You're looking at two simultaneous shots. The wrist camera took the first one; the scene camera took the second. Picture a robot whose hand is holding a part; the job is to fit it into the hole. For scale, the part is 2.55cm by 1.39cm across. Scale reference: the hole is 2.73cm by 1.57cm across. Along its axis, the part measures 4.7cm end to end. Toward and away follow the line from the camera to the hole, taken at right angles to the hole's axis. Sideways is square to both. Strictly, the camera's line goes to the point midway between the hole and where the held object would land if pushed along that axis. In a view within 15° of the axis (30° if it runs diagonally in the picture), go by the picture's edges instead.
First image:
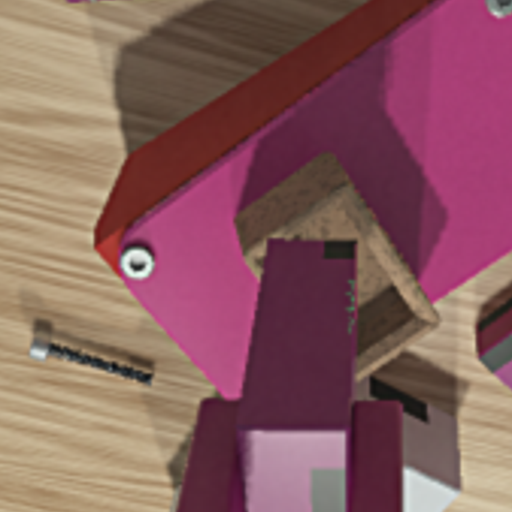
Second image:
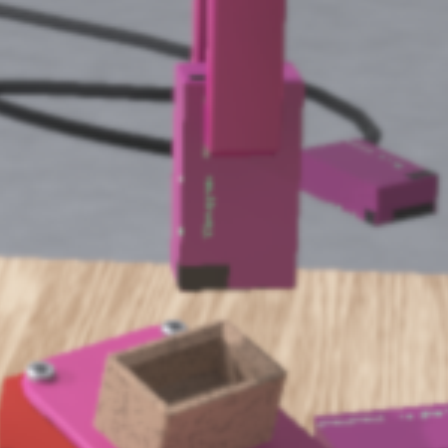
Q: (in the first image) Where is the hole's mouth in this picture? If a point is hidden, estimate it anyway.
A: (346, 291)
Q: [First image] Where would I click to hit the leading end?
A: (314, 307)
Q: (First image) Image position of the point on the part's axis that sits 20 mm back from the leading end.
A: (307, 379)
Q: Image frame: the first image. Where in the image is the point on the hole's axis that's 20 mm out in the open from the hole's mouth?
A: (369, 340)
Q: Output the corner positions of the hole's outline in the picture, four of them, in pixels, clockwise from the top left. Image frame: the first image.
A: (268, 260), (342, 208), (419, 321), (351, 367)
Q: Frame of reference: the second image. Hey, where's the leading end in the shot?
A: (232, 279)
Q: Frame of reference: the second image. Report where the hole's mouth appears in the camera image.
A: (198, 363)
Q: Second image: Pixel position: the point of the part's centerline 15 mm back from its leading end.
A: (234, 214)
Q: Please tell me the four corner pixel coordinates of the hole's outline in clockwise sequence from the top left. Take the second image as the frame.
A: (127, 359), (223, 328), (268, 367), (171, 400)
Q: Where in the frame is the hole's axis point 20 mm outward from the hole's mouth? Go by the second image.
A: (215, 287)
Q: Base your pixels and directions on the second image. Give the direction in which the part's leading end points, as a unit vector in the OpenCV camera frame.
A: [-0.02, 0.96, 0.29]
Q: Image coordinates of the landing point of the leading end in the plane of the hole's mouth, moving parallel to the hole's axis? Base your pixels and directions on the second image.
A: (218, 342)
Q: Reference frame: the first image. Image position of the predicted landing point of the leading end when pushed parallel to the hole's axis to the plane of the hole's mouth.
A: (299, 267)
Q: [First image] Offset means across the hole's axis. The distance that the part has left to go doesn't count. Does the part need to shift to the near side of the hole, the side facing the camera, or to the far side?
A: far
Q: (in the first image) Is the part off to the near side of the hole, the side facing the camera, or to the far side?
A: near
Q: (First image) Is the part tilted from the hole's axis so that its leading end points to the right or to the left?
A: Right
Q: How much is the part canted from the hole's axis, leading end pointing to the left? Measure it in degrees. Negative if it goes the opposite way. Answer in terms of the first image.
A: -14
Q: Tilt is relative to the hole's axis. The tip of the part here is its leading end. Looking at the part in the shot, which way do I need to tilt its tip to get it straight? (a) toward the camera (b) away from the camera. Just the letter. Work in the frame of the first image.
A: b
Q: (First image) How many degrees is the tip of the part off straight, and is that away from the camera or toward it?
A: 3°, toward the camera
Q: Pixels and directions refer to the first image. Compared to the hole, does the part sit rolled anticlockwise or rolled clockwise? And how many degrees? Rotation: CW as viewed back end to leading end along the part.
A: Clockwise, 32°
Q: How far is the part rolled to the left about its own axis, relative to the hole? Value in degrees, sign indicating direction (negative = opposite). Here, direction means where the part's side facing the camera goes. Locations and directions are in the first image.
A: -32
